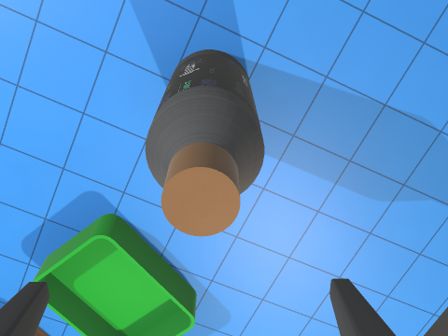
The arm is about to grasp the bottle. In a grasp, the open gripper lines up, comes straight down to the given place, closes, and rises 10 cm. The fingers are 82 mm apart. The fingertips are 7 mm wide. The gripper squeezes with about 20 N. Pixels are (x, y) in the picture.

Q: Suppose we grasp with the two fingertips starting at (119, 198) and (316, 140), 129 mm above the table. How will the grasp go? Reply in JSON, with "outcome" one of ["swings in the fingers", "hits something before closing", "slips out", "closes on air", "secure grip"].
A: {"outcome": "secure grip"}
